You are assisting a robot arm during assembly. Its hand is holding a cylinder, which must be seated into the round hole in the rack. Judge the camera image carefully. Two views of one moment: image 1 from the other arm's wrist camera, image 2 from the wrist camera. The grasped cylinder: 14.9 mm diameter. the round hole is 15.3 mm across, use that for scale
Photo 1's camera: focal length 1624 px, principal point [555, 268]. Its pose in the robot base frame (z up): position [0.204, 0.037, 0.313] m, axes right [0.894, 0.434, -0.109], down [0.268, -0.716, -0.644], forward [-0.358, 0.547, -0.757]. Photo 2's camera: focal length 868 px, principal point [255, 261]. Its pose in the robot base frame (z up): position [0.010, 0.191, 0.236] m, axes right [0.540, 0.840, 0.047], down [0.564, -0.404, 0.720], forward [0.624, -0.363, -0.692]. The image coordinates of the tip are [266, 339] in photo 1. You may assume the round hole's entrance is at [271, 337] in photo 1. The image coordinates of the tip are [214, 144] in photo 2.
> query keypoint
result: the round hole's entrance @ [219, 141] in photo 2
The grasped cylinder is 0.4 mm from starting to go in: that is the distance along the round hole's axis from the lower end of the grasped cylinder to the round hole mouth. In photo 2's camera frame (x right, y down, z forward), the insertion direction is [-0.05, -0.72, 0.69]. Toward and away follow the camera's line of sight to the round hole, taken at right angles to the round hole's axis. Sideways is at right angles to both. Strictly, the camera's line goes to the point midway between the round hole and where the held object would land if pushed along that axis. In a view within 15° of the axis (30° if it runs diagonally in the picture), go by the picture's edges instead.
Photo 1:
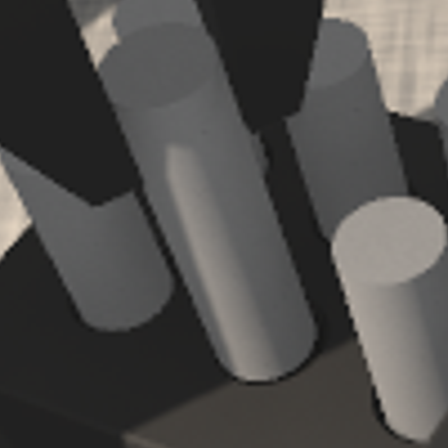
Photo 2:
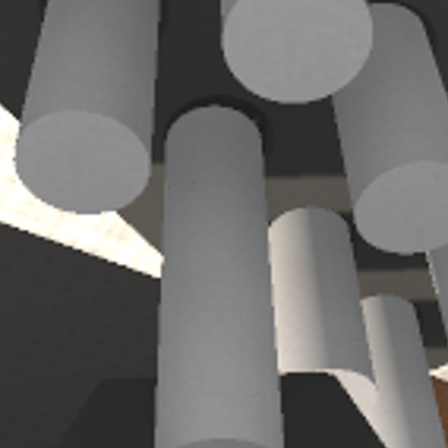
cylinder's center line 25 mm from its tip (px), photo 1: [223, 232]
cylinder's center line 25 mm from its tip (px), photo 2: [216, 262]
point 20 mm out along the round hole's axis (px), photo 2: [221, 229]
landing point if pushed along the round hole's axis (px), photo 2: [214, 142]
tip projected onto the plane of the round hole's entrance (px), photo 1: [267, 341]

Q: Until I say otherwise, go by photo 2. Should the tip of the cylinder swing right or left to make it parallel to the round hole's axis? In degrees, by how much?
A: 0°

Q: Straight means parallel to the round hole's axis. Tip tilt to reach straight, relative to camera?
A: 2° away from the camera.

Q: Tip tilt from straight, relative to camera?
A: 2° toward the camera.

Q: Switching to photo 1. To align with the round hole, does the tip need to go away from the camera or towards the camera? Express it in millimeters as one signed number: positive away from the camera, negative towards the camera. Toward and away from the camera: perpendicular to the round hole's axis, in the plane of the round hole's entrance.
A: 0.4

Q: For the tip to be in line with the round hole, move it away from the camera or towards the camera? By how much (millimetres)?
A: 0.4 mm away
